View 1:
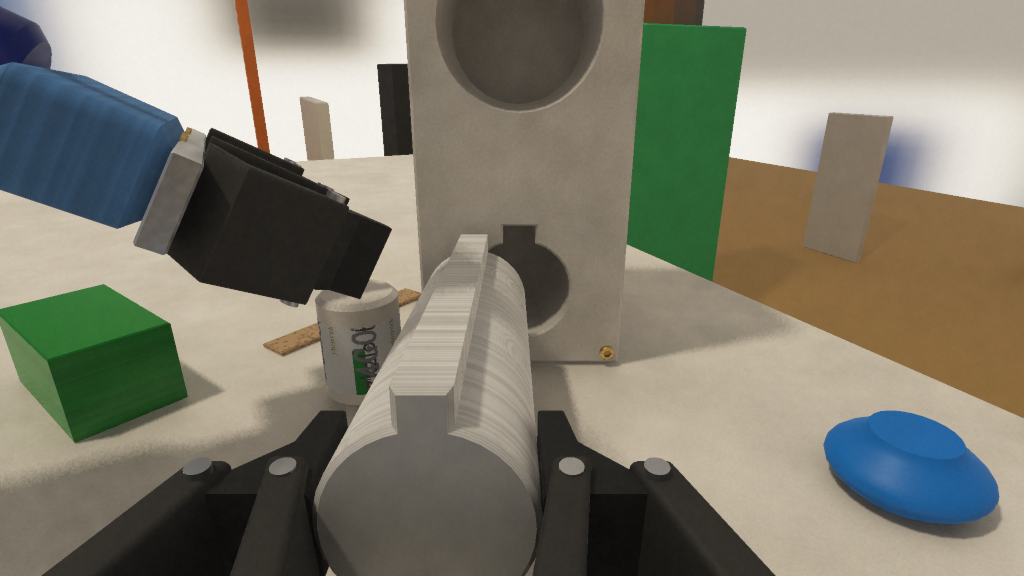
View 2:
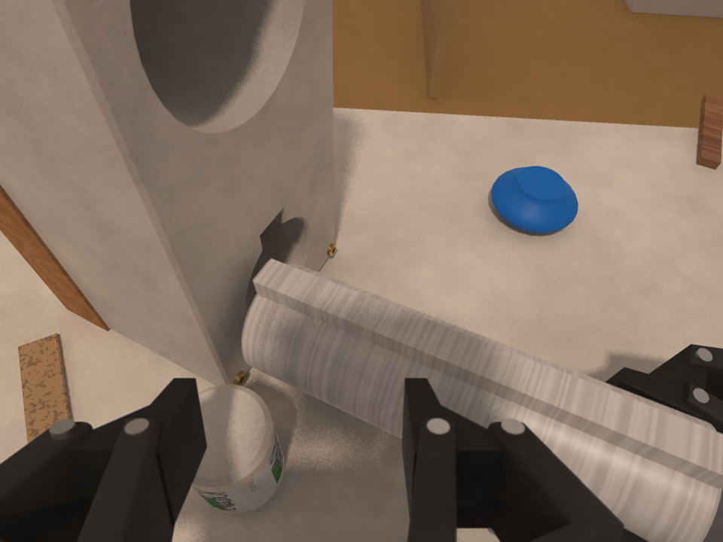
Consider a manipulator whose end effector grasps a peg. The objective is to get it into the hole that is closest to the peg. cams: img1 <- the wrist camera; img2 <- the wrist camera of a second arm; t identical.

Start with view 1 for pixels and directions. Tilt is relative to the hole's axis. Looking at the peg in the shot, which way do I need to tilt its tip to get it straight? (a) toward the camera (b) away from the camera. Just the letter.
a

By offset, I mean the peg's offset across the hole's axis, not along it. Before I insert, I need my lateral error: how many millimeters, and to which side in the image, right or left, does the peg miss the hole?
17.8 mm, left

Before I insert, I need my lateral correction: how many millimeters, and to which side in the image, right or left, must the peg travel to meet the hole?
17.8 mm, right
